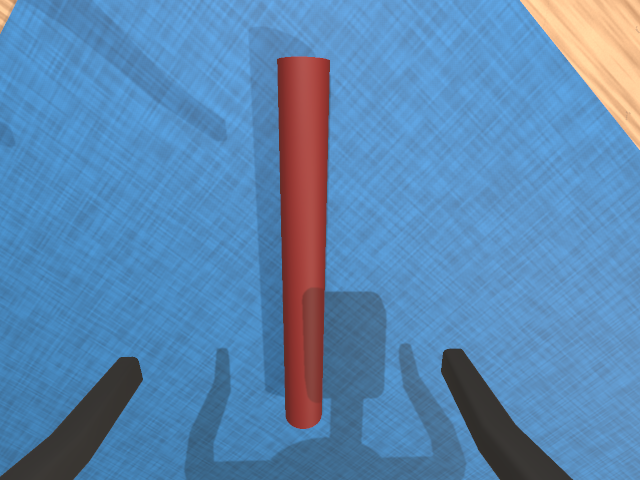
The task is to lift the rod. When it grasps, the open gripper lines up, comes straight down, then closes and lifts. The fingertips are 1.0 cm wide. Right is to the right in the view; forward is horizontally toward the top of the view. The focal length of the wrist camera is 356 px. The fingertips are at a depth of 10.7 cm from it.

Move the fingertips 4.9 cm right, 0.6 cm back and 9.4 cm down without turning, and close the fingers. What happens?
A finger hits the rod on the way in.

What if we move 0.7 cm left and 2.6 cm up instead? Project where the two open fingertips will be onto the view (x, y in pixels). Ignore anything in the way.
(58, 445) and (447, 436)

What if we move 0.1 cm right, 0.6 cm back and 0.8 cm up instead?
(132, 406) and (451, 398)

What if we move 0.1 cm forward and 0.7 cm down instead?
(150, 351) and (435, 344)

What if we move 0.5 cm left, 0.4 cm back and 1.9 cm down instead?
(154, 341) and (410, 334)

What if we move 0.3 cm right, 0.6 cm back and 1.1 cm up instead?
(136, 411) and (461, 403)

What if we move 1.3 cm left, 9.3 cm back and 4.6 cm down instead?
(189, 455) and (366, 450)

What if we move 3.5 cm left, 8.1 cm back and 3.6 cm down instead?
(132, 455) and (324, 451)

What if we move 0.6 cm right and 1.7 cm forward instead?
(151, 320) and (470, 312)
